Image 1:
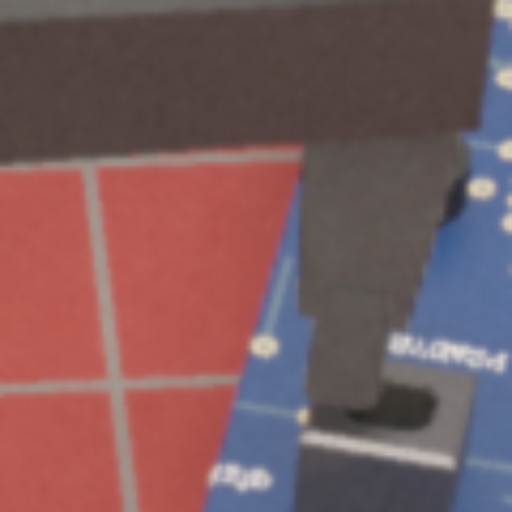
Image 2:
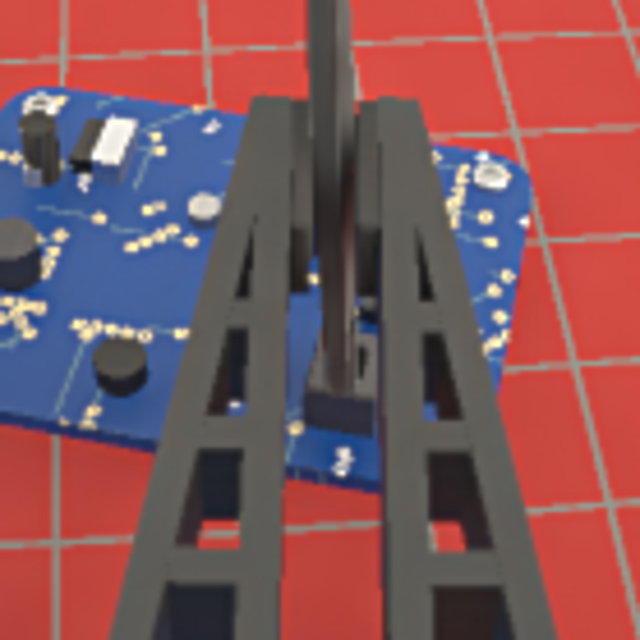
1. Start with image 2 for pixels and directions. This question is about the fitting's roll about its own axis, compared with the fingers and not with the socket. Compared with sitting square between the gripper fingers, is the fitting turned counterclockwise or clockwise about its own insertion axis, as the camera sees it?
Clockwise

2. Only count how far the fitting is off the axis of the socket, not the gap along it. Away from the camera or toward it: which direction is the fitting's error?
Toward the camera.

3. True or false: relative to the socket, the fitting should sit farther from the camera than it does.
True

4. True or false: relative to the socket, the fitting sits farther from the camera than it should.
False

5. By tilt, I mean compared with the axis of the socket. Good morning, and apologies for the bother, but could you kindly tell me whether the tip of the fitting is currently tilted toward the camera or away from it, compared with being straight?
Toward

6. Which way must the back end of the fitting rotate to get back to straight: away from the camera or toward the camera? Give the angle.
Toward the camera, 2°

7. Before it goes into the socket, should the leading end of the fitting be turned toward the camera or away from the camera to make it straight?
away

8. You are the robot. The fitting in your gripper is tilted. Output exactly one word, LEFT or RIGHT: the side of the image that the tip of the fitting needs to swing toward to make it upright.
LEFT
